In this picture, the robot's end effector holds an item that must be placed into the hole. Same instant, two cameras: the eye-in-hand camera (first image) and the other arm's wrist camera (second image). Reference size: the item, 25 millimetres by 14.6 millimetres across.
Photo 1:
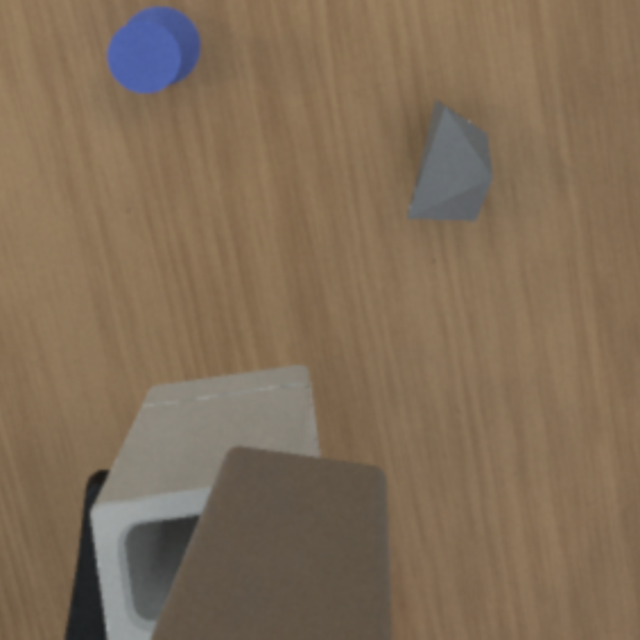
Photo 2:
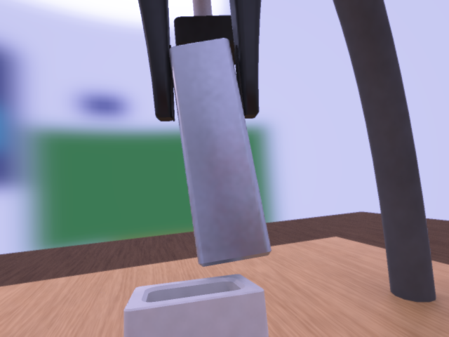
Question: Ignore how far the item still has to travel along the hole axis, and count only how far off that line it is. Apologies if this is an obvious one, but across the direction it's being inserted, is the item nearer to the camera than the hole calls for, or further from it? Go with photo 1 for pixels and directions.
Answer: nearer

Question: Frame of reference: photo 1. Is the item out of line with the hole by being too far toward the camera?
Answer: Yes

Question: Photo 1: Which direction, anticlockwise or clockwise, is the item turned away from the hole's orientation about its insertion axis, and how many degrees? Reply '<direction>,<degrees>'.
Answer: clockwise,14

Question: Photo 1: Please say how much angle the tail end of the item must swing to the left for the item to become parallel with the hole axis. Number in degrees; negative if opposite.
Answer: -5

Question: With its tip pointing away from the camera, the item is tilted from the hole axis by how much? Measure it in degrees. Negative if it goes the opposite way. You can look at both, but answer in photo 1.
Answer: 1

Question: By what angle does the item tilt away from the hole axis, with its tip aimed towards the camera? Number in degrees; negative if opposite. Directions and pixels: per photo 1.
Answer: -1

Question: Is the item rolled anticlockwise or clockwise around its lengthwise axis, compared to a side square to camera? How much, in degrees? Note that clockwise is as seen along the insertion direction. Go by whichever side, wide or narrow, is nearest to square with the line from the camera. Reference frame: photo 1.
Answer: 3° anticlockwise

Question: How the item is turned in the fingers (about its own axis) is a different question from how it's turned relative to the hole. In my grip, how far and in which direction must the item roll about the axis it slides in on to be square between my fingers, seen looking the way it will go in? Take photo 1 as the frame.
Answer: 8° counterclockwise

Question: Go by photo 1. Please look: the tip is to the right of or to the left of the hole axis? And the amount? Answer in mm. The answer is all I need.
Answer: 13.1 mm right
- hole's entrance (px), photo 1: (210, 566)
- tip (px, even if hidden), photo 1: (301, 499)
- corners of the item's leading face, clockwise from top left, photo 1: (233, 449), (380, 470), (370, 550), (224, 528)
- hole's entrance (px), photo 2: (193, 288)
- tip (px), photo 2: (235, 258)
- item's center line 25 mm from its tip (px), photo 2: (223, 189)
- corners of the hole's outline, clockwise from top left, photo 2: (148, 288), (230, 277), (244, 288), (144, 302)
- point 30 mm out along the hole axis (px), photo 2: (188, 186)
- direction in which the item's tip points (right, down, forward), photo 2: [0.17, 0.96, -0.22]
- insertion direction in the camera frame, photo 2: [0.08, 0.97, -0.21]
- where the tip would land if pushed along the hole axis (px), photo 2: (236, 274)
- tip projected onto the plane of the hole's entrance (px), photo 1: (301, 482)
